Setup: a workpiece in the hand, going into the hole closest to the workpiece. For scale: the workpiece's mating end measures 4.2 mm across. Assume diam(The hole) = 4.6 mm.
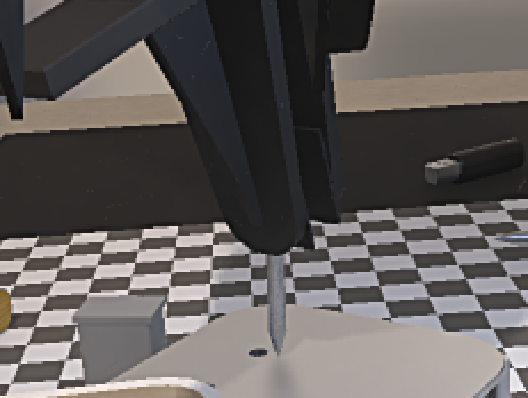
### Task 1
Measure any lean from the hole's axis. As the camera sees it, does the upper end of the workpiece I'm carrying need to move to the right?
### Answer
No
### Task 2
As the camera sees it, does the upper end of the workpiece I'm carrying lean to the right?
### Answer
Yes
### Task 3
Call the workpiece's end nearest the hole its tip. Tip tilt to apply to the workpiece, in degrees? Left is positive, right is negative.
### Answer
-2.5°
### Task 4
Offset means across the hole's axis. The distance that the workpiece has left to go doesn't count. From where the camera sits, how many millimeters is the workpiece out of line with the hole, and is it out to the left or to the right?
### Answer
4.7 mm, to the right
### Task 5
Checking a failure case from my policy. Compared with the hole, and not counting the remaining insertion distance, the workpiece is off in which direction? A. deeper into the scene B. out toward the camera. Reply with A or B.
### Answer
B
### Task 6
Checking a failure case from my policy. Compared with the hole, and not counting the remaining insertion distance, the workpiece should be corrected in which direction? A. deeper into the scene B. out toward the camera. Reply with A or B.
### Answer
A
